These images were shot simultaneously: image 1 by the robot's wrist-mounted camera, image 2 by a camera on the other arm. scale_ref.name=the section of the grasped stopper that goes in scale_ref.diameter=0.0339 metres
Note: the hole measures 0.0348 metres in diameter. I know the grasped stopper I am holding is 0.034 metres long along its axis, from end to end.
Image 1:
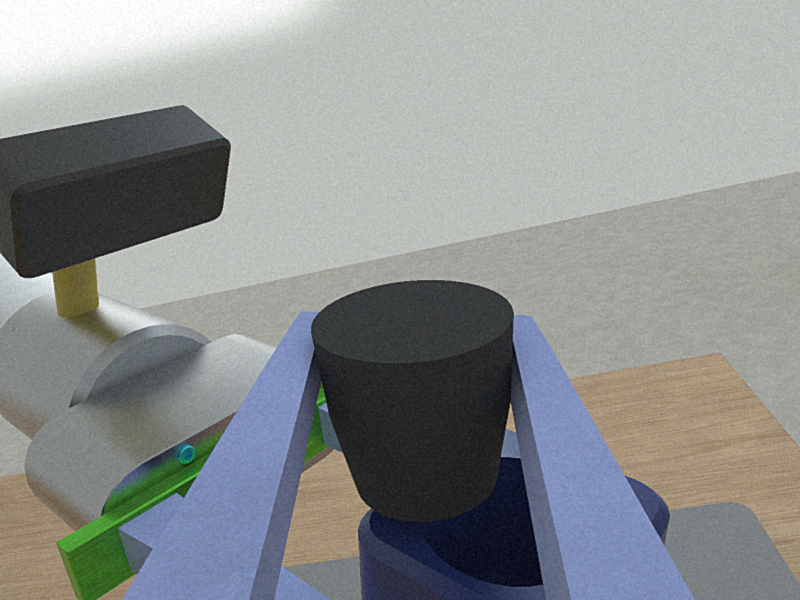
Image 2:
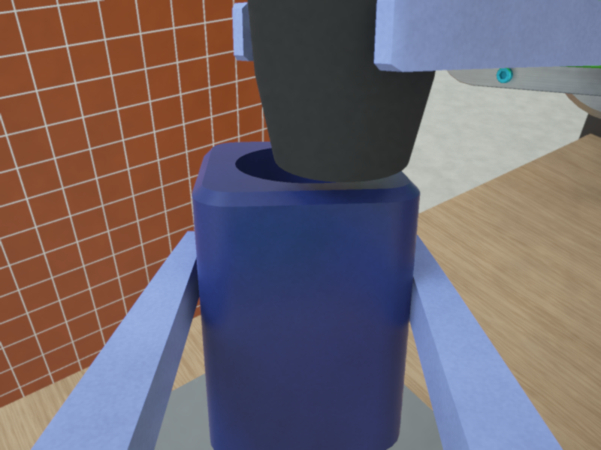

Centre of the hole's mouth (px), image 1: (508, 514)
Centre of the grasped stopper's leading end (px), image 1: (426, 475)
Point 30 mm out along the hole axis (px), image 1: (517, 381)
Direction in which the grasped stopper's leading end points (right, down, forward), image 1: [0.09, 0.92, 0.38]
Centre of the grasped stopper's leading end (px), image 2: (341, 156)
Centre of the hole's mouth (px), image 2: (309, 162)
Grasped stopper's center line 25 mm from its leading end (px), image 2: (345, 28)
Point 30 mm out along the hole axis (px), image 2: (310, 26)
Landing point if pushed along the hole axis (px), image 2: (340, 180)
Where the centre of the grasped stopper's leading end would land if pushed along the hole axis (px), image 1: (426, 495)
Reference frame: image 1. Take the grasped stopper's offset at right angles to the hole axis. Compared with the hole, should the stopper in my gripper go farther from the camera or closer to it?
It should go closer to the camera.
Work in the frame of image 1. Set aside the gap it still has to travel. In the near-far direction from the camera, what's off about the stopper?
It's too far from the camera.
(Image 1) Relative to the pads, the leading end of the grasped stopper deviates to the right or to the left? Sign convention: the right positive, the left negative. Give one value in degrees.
6
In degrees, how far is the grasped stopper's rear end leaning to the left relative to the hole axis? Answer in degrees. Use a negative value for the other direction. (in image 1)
5
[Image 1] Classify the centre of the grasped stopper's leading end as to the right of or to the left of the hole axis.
Left
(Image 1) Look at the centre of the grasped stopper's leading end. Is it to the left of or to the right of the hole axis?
Left
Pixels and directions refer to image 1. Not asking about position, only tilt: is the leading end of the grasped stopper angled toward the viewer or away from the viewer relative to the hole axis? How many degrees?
Toward, 4°
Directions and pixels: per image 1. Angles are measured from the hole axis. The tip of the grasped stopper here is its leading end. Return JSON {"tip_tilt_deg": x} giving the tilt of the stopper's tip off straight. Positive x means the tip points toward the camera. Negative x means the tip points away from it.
{"tip_tilt_deg": 4}
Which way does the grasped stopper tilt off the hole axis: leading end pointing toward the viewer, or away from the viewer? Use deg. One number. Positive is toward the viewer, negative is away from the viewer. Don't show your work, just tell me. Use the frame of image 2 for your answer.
-6
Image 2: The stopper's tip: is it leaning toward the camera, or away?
away
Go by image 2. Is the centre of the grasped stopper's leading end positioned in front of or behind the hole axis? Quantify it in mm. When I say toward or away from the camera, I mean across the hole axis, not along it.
In front, 15.1 mm
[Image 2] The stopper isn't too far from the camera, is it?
No, it isn't.
